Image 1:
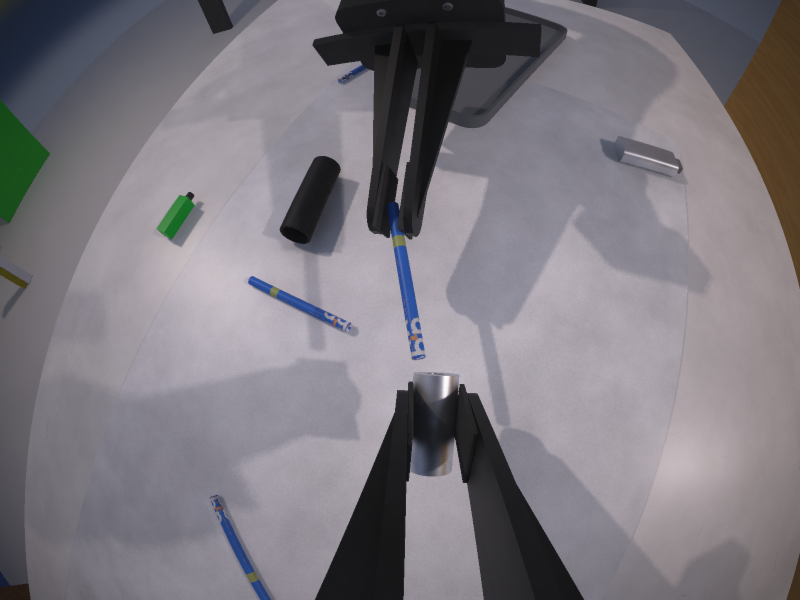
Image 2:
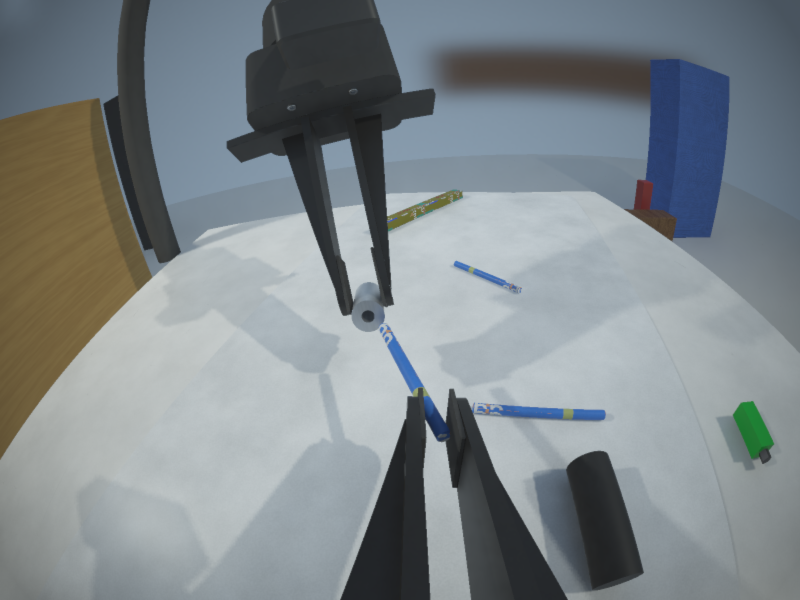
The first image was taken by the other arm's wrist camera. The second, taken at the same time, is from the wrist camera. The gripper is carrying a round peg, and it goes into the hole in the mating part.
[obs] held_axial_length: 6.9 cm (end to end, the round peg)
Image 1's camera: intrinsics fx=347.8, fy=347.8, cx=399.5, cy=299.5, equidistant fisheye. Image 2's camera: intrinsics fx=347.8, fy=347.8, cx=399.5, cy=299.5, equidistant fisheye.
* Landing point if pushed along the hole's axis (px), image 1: (418, 371)
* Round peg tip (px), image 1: (418, 358)
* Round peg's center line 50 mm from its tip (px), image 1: (398, 240)
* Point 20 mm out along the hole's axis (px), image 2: (367, 332)
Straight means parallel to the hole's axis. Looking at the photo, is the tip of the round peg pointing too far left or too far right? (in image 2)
It's pointing too far left.
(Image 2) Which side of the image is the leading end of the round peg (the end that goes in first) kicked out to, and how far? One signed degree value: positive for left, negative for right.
15°
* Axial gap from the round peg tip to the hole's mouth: 0.47 cm
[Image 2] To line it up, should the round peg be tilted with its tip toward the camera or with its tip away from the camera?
Tilt it 11° with its tip away from the camera.
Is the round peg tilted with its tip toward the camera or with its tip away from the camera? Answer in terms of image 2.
It's tilted 11° with its tip toward the camera.
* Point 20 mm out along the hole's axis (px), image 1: (439, 316)
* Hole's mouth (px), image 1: (436, 373)
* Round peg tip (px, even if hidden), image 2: (383, 327)
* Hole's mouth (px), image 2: (368, 316)
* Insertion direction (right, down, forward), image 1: [-0.06, 0.99, -0.13]
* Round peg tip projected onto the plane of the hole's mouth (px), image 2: (383, 323)
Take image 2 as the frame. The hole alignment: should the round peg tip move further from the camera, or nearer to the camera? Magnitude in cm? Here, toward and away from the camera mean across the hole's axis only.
Nearer, 0.38 cm
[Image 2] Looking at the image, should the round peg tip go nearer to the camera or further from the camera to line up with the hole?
Nearer
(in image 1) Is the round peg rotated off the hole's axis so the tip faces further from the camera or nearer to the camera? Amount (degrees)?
Nearer, 13°
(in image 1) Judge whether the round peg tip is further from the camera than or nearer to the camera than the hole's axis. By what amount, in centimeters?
Further, 0.48 cm
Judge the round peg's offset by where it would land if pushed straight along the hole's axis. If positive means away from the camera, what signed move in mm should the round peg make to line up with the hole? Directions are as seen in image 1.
-4.8 mm
